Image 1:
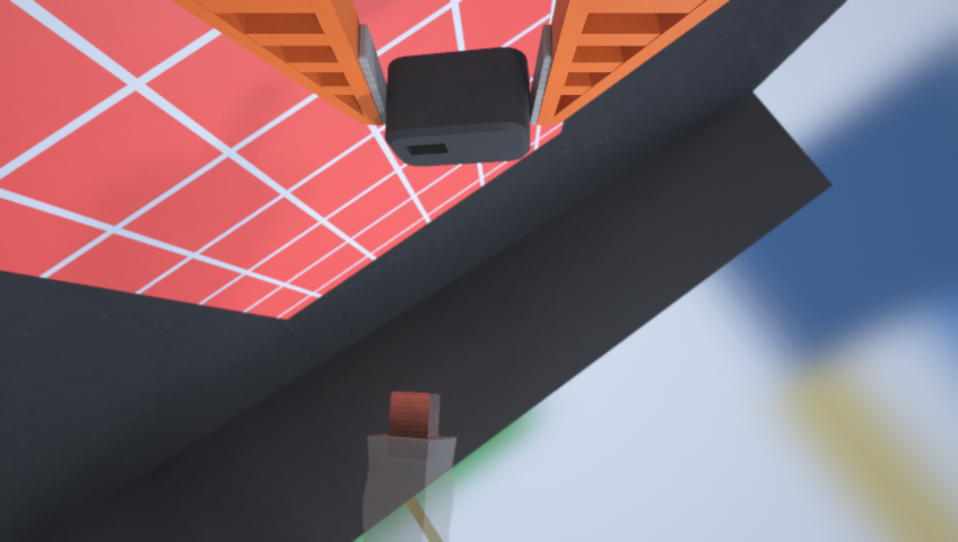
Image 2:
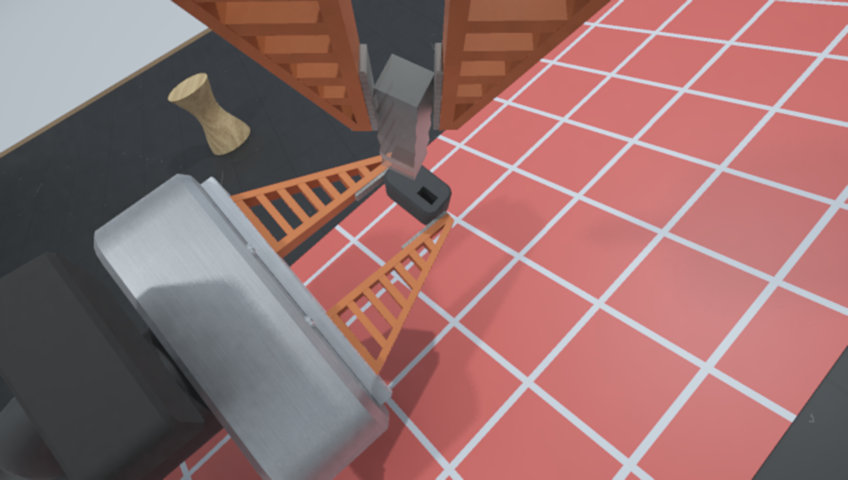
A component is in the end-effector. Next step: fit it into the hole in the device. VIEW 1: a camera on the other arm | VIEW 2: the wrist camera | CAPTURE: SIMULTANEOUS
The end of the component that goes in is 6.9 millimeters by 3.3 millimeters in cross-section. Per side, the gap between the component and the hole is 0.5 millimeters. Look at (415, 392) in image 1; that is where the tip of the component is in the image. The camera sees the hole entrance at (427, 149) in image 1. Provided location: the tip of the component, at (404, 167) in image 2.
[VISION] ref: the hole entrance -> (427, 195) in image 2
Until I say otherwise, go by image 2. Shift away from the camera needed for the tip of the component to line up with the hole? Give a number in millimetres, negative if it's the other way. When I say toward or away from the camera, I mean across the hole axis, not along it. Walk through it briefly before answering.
Image 2: tip at (404, 167), hole at (427, 195)
Image 1: tip at (415, 392), hole at (427, 149)
Let g be the gap along the axis, d the offset away from image 2's camera, and s the offset to the right in image 2
s ≈ -8.3 mm
In image 2 it looks 7.7 mm out along the axis: 0.33 g + 0.94 d + 0.06 s = 7.7
In image 1 it looks 37.2 mm out along the axis: 0.91 g + 0.25 d + 0.33 s = 37.2
Solving: g = 45.9 mm, d = -7.4 mm
So: 7.4
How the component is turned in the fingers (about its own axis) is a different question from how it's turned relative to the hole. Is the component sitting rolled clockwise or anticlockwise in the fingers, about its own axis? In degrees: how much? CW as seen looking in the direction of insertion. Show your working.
Across its tip, its midline runs from (394, 162) to (414, 172)
Square in the fingers, that would run from (393, 167) to (415, 167)
So it's rolled about 26° clockwise
So: 26° clockwise
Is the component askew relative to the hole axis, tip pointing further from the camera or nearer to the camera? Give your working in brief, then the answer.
If it were straight, the component would be seen about 23° from end-on
It's seen about 21° from end-on
Its rear end leans 23 - 21 = 2° nearer to the camera, so its tip points further from the camera
So: Further
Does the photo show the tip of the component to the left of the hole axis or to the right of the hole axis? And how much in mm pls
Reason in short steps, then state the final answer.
Tip at (404, 167), hole at (427, 195)
Gap along the axis ≈ 45.9 mm
Pushed straight in, it lands at (405, 212)
Its miss has a component of 20.8 px to the left
Scale that way ≈ 2.52 px/mm
Offset = 20.8 / 2.52 = 8.3 mm
So: 8.3 mm left
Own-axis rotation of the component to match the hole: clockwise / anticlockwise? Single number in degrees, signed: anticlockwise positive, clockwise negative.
-14
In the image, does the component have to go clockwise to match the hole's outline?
Yes.
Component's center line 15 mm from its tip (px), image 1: (409, 494)
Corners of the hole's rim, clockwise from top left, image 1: (404, 146), (444, 143), (449, 152), (410, 155)
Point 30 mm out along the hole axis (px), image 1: (423, 302)
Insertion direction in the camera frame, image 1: [0.01, -0.98, 0.19]
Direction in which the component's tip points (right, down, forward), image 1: [0.04, -0.98, 0.21]
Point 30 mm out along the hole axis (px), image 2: (430, 166)
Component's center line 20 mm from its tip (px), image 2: (404, 139)
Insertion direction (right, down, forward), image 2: [-0.02, 0.23, 0.97]
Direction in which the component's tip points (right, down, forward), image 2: [-0.04, 0.20, 0.98]
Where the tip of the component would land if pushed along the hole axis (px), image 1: (423, 122)
